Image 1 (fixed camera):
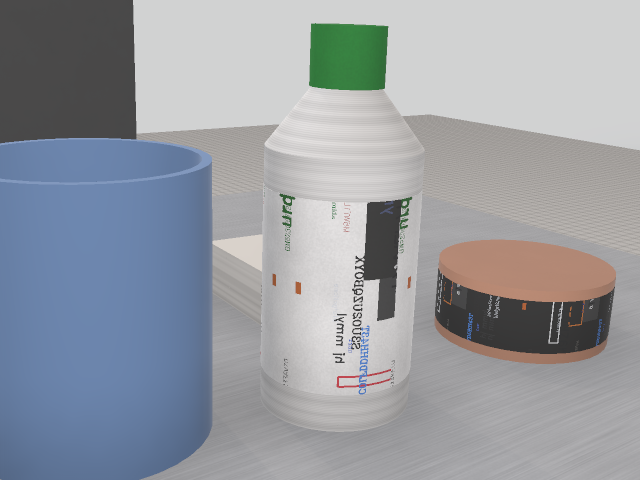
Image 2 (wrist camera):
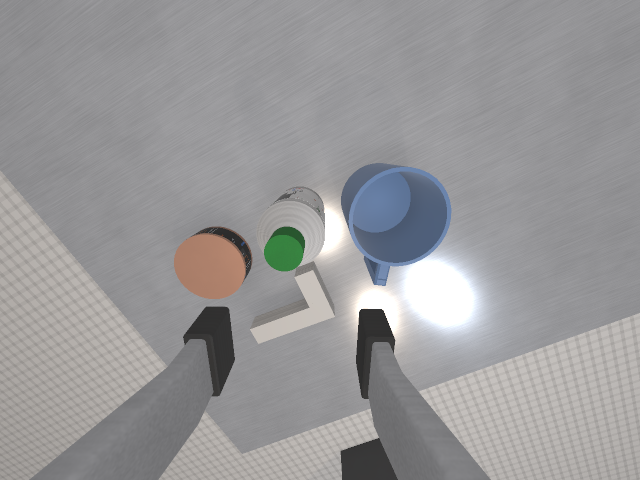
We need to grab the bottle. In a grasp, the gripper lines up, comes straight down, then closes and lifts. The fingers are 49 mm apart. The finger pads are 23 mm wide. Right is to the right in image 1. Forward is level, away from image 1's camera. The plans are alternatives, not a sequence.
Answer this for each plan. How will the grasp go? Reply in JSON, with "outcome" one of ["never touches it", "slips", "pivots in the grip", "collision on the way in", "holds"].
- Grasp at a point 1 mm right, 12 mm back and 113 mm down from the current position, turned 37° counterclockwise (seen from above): {"outcome": "collision on the way in"}
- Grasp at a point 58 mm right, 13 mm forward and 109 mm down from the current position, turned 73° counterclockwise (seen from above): {"outcome": "never touches it"}
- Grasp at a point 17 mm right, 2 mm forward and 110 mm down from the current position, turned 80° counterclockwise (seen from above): {"outcome": "holds"}
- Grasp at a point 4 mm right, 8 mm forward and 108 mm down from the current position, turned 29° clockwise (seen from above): {"outcome": "collision on the way in"}
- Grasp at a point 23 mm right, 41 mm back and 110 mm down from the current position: {"outcome": "never touches it"}
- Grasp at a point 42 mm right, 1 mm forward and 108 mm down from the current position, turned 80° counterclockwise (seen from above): {"outcome": "slips"}
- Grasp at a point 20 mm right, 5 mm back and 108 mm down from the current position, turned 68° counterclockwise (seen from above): {"outcome": "holds"}
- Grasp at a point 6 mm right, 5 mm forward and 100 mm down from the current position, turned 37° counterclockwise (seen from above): {"outcome": "holds"}
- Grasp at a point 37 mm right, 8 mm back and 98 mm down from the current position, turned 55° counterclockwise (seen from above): {"outcome": "slips"}
